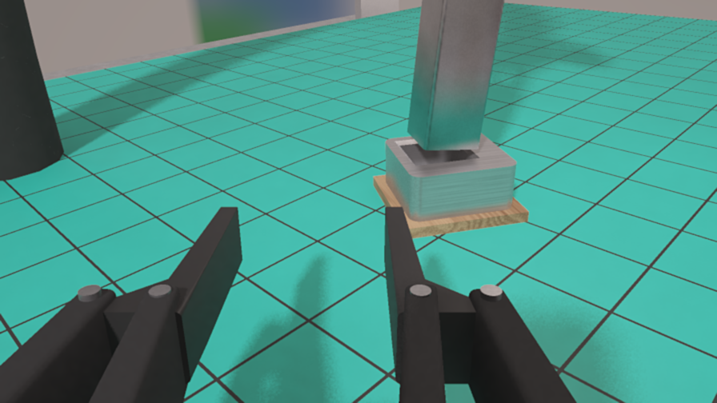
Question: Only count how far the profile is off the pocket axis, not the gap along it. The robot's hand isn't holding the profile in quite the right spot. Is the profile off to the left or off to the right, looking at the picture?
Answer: It's off to the right.

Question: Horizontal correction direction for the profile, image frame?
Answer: left

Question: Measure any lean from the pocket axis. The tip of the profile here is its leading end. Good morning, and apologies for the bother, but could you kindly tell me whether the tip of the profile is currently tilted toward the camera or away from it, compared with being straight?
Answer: Toward

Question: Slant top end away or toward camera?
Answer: toward

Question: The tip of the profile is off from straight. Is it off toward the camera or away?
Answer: toward

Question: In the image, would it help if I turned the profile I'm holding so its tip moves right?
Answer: Yes
